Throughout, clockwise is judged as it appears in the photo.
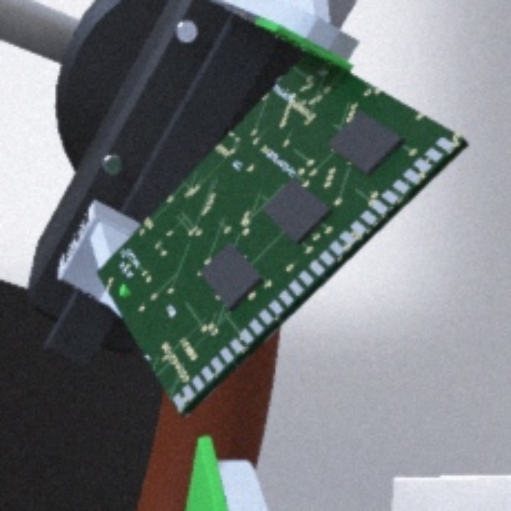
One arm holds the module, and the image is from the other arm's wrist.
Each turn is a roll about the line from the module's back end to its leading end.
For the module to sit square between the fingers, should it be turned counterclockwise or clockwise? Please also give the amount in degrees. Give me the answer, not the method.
Counterclockwise, 15°
